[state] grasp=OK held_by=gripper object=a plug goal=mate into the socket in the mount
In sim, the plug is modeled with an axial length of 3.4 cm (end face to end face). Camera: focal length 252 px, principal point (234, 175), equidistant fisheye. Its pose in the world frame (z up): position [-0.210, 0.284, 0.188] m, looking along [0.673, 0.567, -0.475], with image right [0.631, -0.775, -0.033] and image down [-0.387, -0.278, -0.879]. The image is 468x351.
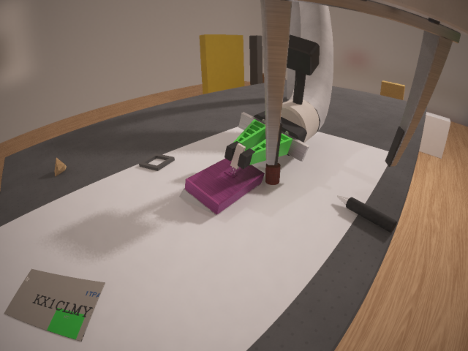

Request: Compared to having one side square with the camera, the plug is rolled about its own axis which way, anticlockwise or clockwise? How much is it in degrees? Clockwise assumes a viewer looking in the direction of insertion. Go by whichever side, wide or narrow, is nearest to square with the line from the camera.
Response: Can't tell exactly from this view: probably between 86.0 deg clockwise and 18.0 deg clockwise. I'd look again from closer, or from another side.
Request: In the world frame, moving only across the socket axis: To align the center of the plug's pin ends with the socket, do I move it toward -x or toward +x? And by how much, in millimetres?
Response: 0.7 mm +x
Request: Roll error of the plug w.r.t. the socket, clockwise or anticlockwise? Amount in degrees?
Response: Can't tell exactly from this view: somewhere between 56.0 deg clockwise and 12.0 deg anticlockwise. A closer look or another angle would help.
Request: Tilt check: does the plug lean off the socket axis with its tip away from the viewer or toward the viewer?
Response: Toward
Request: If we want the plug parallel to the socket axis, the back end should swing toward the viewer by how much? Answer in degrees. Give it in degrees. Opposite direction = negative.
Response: 6.3
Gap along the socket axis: 2.1 mm
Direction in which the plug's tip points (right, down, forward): [-0.27, 0.81, 0.52]
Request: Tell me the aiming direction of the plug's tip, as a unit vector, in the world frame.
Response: [-0.13, 0.28, -0.95]
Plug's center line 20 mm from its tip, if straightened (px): (235, 158)
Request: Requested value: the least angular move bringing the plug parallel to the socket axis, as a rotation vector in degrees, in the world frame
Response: [0, -7, -2]
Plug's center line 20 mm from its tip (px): (237, 157)
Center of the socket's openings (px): (230, 173)
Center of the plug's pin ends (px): (232, 173)
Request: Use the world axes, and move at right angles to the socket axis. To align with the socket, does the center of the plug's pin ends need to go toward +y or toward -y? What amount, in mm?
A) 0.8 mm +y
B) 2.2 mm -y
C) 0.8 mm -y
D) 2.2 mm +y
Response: D
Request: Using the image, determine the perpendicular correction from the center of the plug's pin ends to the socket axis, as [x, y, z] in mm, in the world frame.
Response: [0.7, 2.2, 0.6]
